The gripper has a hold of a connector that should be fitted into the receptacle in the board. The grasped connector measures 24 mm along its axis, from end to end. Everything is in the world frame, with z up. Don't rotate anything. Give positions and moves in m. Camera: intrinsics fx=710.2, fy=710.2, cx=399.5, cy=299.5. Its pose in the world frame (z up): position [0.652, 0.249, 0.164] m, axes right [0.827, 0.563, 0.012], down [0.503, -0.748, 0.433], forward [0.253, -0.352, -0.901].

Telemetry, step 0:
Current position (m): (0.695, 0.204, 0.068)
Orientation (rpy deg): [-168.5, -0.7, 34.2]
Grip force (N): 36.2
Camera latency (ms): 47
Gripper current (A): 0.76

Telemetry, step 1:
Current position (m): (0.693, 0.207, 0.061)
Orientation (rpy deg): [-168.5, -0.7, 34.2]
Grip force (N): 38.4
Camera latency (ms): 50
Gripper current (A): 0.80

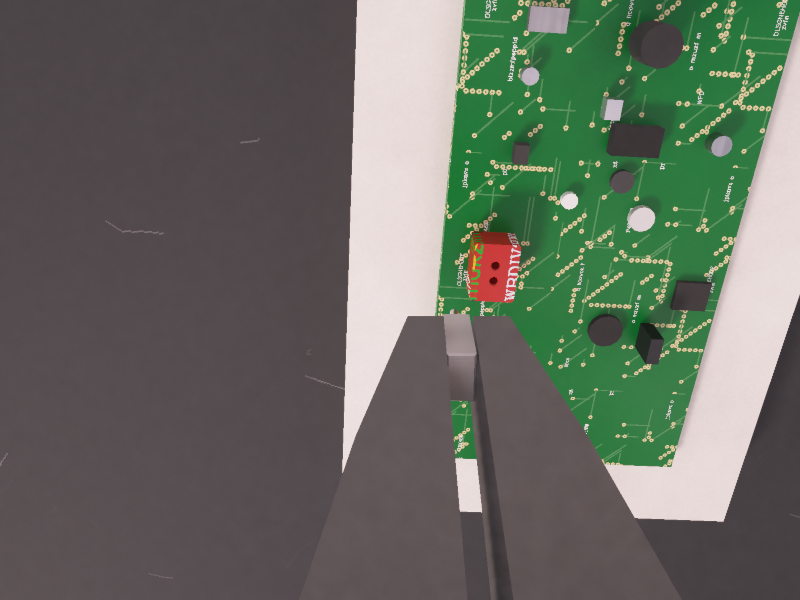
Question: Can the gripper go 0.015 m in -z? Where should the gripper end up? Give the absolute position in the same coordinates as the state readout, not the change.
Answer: (0.693, 0.207, 0.046)

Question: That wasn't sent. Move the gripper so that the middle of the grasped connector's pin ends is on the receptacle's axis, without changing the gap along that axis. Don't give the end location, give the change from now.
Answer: (0.009, 0.006, 0.000)

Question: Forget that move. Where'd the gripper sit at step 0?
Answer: (0.695, 0.204, 0.068)
